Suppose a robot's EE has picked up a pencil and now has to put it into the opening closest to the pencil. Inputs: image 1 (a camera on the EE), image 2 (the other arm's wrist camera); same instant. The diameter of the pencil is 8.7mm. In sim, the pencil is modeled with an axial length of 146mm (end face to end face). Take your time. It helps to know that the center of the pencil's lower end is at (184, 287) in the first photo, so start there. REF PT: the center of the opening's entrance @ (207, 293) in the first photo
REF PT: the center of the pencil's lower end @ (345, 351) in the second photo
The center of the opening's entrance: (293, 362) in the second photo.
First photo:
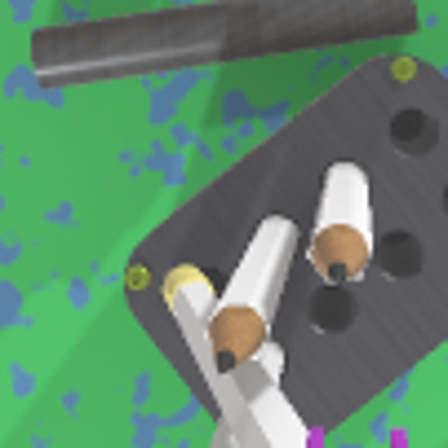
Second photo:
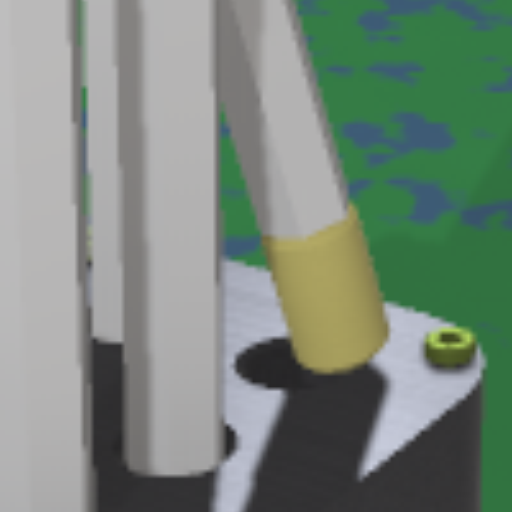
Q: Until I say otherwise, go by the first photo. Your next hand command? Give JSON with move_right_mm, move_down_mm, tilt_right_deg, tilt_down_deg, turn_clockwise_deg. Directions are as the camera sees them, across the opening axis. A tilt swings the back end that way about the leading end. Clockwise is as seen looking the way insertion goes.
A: {"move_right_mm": 4.5, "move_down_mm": 1.5, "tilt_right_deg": -14, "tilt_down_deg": -1, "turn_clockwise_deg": 0}
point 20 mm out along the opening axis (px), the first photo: (195, 314)
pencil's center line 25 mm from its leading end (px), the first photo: (201, 315)
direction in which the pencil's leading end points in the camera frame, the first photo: [-0.22, 0.03, 0.97]
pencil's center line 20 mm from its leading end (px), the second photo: (290, 161)
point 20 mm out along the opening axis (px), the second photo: (292, 160)
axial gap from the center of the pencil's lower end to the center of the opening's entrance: 1.0 mm
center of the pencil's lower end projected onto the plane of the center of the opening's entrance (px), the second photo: (345, 361)
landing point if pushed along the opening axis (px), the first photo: (185, 286)
